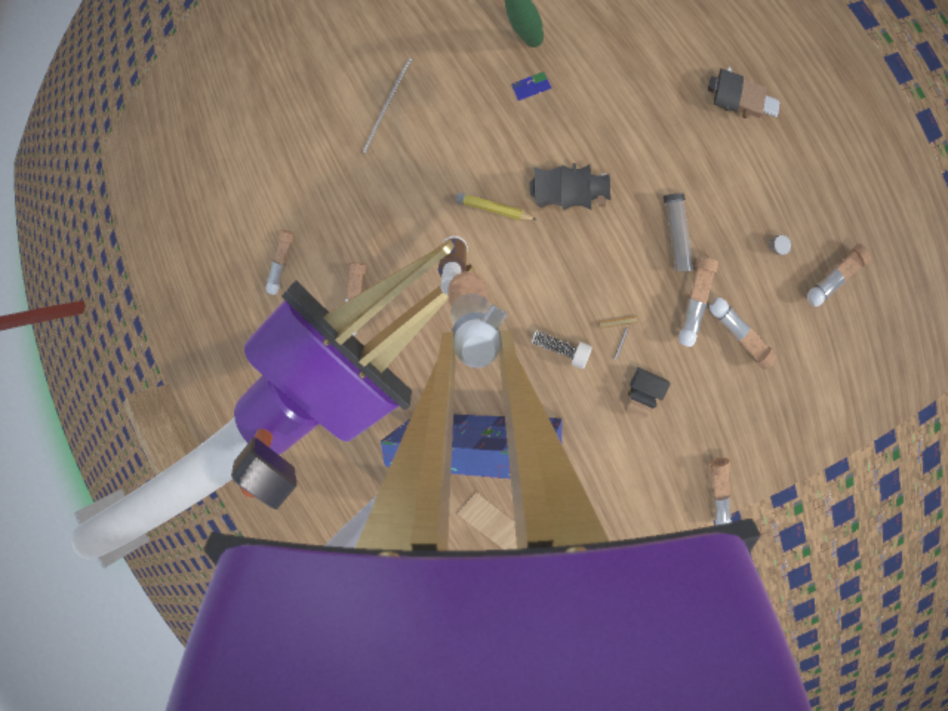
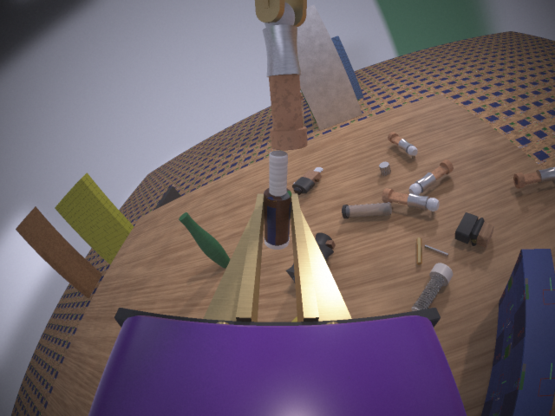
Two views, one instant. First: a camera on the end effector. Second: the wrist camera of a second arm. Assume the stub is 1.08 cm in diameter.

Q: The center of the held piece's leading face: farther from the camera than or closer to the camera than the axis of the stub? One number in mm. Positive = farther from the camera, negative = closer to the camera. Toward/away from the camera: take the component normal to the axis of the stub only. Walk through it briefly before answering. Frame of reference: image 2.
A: Image 2: leading end at (289, 146), stub at (278, 153)
Image 1: leading end at (467, 290), stub at (450, 287)
Let g be the gap along the axis, d the offset away from image 2's camera, and s the offset to the right in image 2
s ≈ 6.3 mm
In image 2 it looks 4.4 mm out along the axis: 0.93 g + 0.37 d - 0.01 s = 4.4
In image 1 it looks 0.7 mm out along the axis: 0.42 g - 0.62 d + 0.66 s = 0.7
Solving: g = 2.0 mm, d = 7.0 mm
So: 7.0
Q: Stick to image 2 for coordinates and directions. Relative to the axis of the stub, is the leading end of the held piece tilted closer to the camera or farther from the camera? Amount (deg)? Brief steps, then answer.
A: If it were straight, the held piece would be seen about 70° from end-on
It's seen about 78° from end-on
Its back end leans 78 - 70 = 8° farther from the camera, so its leading end points closer to the camera
So: Closer, 8°
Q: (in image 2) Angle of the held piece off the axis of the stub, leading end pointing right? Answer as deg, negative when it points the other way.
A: 6
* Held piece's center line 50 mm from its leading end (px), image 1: (472, 319)
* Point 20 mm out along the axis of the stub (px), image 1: (448, 303)
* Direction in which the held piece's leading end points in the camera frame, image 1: [-0.06, -0.40, 0.91]
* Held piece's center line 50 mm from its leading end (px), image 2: (282, 61)
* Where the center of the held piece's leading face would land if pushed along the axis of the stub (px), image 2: (289, 149)
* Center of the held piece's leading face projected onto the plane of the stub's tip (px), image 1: (467, 288)
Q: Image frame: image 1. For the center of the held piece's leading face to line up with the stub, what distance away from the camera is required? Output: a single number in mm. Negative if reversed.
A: -0.2
